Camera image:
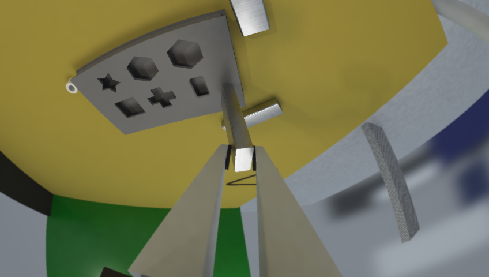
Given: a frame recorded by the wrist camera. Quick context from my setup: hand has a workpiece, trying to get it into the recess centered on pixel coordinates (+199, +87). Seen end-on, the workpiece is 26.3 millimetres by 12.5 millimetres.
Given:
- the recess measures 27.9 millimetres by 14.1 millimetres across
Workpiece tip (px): (227, 95)
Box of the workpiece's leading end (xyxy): [221, 83, 233, 105]
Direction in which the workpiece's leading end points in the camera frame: [-0.22, -0.70, 0.68]
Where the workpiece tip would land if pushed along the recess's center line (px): (226, 88)
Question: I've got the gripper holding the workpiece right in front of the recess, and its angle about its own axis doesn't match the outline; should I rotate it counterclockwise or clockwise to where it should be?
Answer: Rotate it 15.2° counterclockwise.
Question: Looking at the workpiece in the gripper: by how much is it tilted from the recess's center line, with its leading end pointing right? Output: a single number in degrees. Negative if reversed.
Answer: -3.0
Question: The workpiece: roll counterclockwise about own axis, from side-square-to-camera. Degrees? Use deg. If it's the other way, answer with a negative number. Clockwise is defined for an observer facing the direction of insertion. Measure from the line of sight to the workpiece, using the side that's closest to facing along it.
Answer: -13.0
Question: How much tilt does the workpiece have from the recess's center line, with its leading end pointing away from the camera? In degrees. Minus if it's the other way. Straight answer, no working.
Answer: 13.0
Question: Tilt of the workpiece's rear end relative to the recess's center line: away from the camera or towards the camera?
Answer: Towards
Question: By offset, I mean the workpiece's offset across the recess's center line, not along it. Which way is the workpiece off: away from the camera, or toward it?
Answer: away
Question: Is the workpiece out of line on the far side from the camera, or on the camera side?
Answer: On the far side from the camera, 2.7 mm.
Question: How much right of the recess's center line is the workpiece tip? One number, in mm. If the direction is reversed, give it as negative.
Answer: 28.1
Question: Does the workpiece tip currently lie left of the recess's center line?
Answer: No
